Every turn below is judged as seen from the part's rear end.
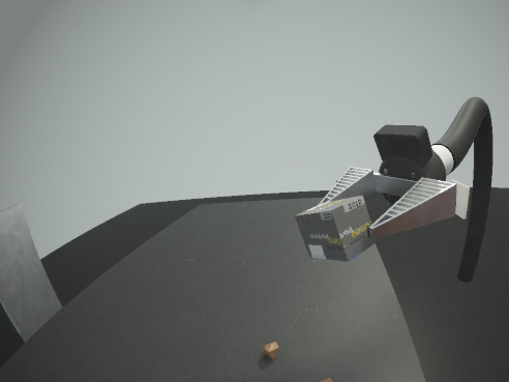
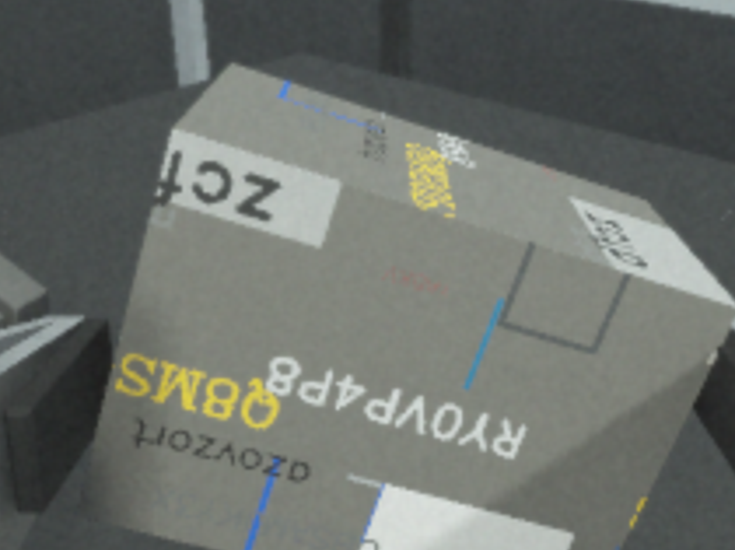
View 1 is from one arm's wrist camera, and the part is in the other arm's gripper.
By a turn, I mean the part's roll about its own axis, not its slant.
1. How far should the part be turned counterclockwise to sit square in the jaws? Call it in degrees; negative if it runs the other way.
+18

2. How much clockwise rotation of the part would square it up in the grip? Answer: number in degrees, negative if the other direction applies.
-18
